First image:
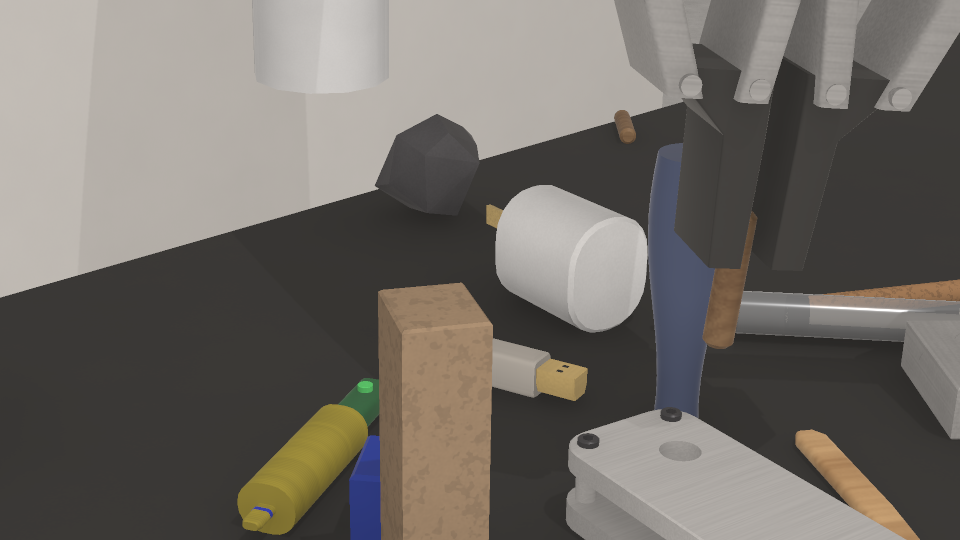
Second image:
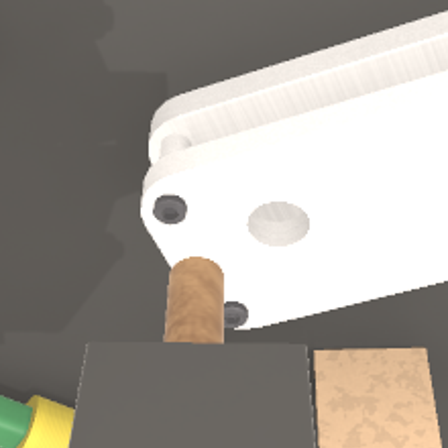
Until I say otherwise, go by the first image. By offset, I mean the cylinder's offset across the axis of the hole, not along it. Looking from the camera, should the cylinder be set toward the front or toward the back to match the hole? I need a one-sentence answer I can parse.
It should be set toward the front.
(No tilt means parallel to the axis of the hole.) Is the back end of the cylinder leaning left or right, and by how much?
Right, 5°
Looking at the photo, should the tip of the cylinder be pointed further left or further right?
It should be pointed further right.
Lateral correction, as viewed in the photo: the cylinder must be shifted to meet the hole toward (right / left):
Left
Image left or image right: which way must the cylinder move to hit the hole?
Image left
